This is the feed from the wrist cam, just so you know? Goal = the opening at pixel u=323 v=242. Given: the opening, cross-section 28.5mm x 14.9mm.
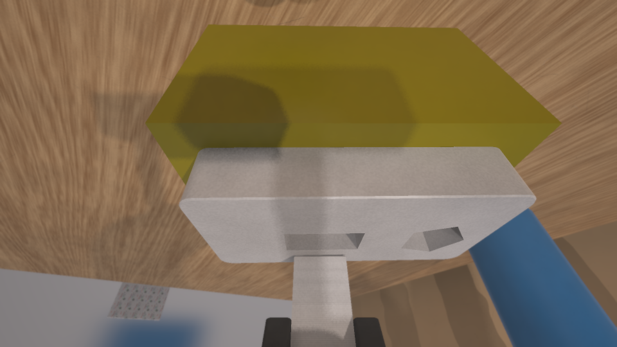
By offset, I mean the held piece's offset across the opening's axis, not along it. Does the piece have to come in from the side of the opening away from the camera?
Yes
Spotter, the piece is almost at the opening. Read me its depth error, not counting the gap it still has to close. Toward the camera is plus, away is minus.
-16.2 mm
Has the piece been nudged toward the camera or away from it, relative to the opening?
Away from it
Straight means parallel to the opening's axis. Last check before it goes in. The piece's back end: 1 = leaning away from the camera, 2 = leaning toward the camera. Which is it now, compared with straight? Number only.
2
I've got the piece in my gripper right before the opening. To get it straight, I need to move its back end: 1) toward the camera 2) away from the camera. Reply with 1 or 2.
2
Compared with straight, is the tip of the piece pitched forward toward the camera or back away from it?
The tip is pitched back away from the camera.
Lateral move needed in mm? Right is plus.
1.9 mm
